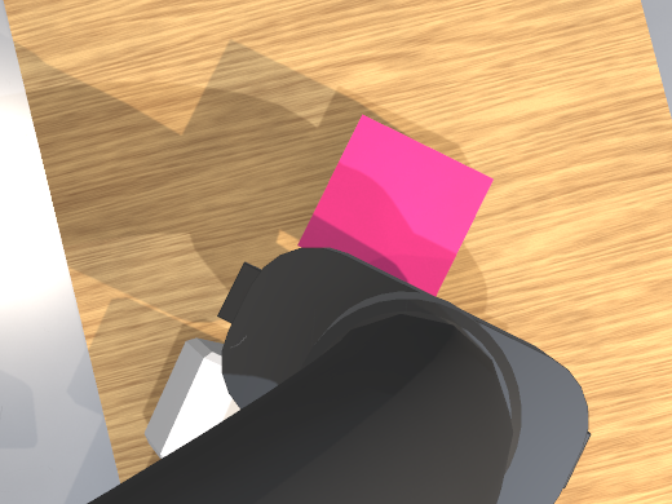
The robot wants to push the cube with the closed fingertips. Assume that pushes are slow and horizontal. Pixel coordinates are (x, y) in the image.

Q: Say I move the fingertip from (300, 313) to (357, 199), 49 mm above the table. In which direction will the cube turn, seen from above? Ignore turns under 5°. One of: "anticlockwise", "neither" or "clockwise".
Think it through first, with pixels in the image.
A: In the image, it goes mostly up.
The center of mass is at (395, 214).
The push's line passes left of the center of mass.
Pushing up, left of the center of mass, turns it clockwise.
Answer: clockwise
